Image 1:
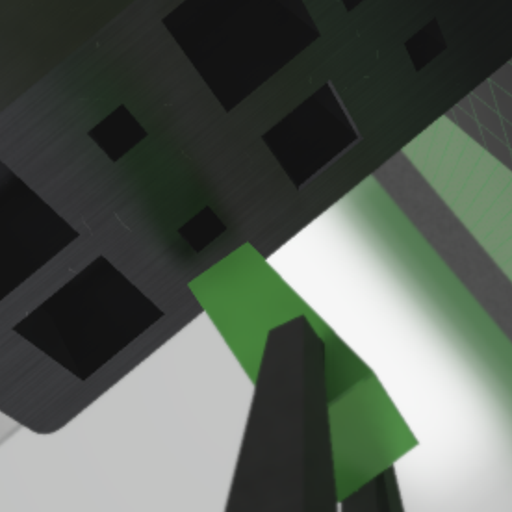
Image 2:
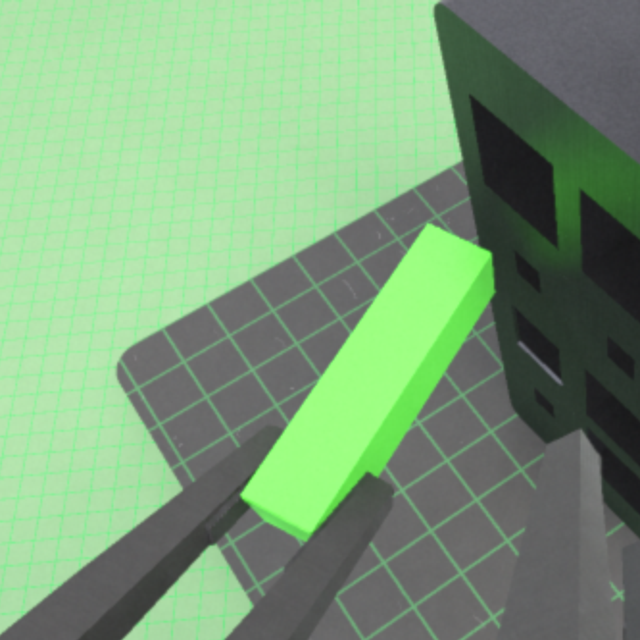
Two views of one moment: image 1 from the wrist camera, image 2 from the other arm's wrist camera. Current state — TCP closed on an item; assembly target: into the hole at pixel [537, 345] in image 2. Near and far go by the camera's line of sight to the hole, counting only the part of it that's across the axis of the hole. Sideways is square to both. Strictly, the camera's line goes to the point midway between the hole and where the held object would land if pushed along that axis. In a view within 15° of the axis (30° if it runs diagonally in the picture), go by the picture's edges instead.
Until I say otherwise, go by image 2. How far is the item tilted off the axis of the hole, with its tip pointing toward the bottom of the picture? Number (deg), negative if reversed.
-19
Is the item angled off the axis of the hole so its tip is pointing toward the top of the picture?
Yes
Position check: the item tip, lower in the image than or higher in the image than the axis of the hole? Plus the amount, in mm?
33.4 mm higher
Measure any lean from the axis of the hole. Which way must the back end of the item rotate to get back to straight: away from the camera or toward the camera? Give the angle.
Away from the camera, 9°
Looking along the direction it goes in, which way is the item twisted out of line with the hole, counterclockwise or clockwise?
It's twisted 6° clockwise out of line.
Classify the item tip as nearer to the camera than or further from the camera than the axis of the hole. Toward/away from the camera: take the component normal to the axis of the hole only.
Nearer
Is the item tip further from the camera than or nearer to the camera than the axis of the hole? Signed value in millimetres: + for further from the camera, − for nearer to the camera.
-28.3
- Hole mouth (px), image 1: (313, 137)
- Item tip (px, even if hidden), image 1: (236, 290)
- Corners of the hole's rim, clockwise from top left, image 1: (264, 136), (328, 83), (359, 138), (300, 188)
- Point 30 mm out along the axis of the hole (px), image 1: (373, 194)
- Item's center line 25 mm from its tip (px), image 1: (262, 322)
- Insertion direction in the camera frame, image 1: [-0.48, -0.60, 0.64]
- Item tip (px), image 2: (463, 257)
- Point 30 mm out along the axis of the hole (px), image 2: (464, 401)
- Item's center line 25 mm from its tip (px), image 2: (417, 327)
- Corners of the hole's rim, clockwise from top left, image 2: (512, 306), (557, 348), (560, 383), (518, 342)
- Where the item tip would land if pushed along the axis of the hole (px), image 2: (494, 235)
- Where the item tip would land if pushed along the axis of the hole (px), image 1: (218, 266)
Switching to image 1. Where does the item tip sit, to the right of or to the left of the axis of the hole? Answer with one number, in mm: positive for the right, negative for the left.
-42.3
